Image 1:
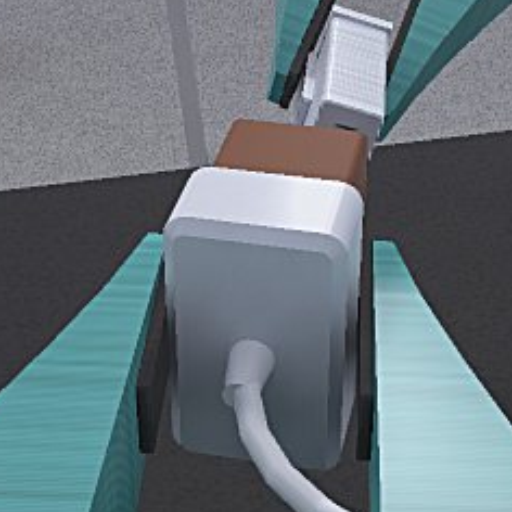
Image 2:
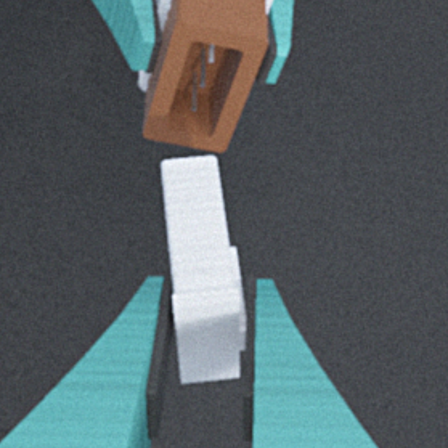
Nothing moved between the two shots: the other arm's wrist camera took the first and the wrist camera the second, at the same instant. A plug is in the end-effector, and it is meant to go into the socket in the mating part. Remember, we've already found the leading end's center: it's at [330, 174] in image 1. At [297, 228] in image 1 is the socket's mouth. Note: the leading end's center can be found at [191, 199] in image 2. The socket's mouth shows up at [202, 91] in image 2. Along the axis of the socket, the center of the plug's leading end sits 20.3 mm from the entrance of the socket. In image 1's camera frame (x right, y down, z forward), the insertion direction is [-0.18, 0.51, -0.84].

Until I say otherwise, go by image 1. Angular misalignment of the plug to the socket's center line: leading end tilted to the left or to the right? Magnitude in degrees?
7° right
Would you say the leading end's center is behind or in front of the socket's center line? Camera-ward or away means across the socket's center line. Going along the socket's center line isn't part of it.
behind
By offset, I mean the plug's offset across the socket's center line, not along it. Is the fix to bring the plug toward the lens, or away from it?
Toward the lens, 4 mm.
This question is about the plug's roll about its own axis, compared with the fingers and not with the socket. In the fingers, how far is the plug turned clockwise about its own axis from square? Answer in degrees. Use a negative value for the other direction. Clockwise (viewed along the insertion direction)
0
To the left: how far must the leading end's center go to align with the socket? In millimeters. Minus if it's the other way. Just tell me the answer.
2
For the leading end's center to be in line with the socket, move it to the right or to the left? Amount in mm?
2 mm left
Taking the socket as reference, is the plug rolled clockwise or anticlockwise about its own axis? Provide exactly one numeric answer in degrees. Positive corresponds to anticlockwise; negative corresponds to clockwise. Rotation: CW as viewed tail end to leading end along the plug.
16
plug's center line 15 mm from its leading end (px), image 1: [335, 118]
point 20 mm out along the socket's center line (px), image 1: [327, 144]
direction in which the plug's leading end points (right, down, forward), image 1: [-0.06, 0.52, -0.85]
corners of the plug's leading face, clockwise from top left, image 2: [160, 159], [215, 154], [217, 234], [168, 239]
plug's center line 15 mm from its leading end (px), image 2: [200, 275]
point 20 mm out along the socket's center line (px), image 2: [200, 179]
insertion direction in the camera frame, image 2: [-0.01, -0.79, 0.61]
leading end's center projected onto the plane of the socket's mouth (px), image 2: [193, 110]
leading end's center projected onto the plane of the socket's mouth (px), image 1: [300, 261]
